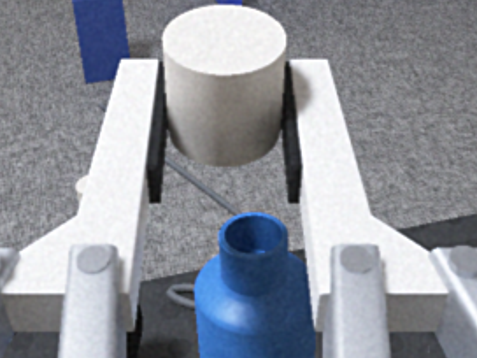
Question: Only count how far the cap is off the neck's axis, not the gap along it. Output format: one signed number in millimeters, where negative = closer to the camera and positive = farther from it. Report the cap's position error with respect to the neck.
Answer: -10.0
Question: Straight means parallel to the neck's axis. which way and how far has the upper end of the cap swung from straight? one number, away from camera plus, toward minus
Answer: -9°
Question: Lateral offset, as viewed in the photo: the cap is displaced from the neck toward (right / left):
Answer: Left
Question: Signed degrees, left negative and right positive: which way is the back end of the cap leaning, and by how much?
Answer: +3°
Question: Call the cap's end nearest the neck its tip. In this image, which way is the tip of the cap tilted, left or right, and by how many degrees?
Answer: Left, 3 degrees
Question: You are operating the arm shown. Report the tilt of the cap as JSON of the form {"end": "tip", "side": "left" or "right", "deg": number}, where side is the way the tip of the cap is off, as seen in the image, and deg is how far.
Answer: {"end": "tip", "side": "left", "deg": 3}
